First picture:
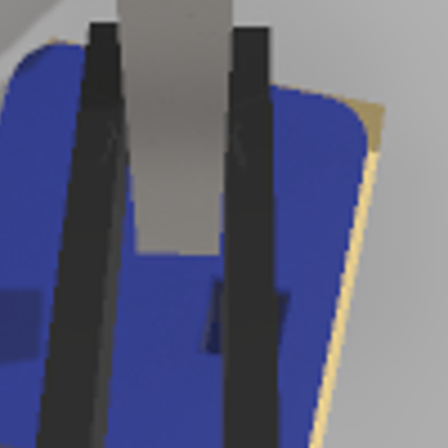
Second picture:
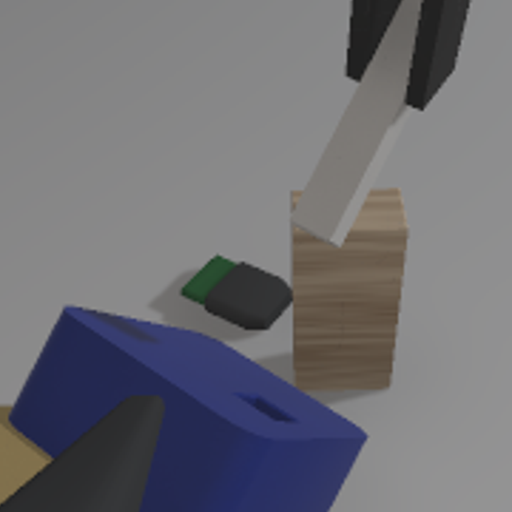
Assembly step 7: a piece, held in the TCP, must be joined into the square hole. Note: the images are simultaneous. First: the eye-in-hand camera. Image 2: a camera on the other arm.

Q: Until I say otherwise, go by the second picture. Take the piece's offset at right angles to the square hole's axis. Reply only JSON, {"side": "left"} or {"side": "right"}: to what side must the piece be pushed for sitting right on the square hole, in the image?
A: {"side": "right"}

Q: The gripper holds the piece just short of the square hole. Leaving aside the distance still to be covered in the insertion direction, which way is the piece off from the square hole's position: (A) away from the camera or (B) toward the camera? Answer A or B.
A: A

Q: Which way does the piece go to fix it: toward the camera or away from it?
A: Toward the camera, 5.8 mm.

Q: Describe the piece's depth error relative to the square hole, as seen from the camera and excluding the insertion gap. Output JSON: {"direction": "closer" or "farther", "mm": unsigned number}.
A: {"direction": "farther", "mm": 5.8}
